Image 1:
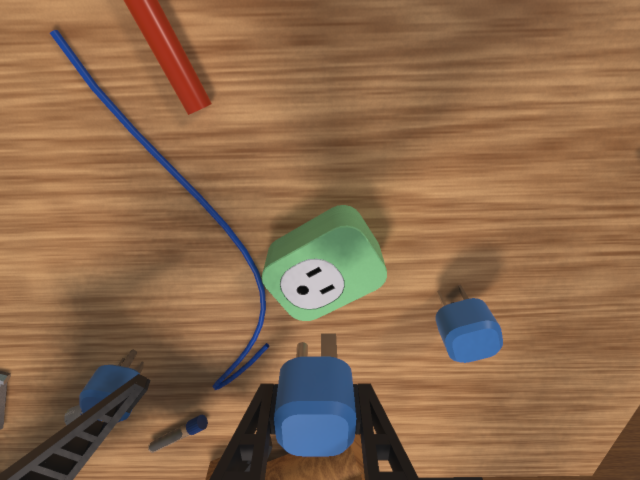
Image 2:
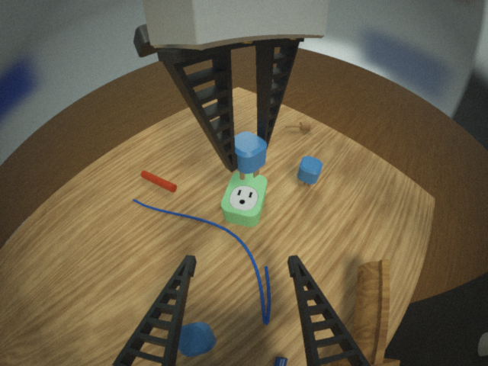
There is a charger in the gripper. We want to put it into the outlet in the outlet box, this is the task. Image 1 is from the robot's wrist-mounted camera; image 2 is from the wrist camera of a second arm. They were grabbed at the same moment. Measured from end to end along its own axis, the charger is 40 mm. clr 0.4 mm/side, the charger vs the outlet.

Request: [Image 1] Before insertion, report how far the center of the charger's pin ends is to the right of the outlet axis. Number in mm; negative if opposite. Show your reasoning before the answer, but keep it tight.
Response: Tip at (316, 345), outlet at (312, 285)
Gap along the axis ≈ 37.2 mm
Pushed straight in, it lands at (316, 291)
Its miss has a component of 4.8 px to the right
Scale that way ≈ 1.94 px/mm
Offset = 4.8 / 1.94 = 2.5 mm
So: 2.5
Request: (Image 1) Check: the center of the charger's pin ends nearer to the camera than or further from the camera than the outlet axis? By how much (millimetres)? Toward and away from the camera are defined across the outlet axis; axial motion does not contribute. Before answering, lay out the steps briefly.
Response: Image 1: tip at (316, 345), outlet at (312, 285)
Image 2: tip at (247, 175), outlet at (243, 197)
Let g be the gap along the axis, d the offset away from image 1's camera, and s the offset to the right in image 1
s ≈ 2.5 mm
In image 1 it looks 25.3 mm out along the axis: 0.6 g + 0.8 d - 0.01 s = 25.3
In image 2 it looks 20.3 mm out along the axis: 0.58 g - 0.64 d + 0.51 s = 20.3
Solving: g = 37.1 mm, d = 3.9 mm
So: 3.9 mm further
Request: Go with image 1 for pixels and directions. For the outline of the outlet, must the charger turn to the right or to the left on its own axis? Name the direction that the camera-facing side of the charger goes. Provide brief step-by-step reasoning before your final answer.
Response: Across its tip, its midline runs from (297, 345) to (335, 345)
Matched to the outlet, that would run from (300, 352) to (332, 337)
So it's rolled about 32° to the right
So: left
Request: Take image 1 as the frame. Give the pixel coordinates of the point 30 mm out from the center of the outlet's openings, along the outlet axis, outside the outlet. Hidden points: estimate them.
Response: (310, 326)
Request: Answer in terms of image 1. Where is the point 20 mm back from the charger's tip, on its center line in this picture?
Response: (315, 385)
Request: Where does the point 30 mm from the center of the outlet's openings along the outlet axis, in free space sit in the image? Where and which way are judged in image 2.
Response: (242, 179)
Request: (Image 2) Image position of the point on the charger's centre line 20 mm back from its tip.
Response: (246, 159)
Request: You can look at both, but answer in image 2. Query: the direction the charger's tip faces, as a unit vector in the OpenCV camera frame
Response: [0.03, 0.64, 0.77]
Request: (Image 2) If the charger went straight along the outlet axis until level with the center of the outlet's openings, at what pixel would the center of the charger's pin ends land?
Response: (247, 198)
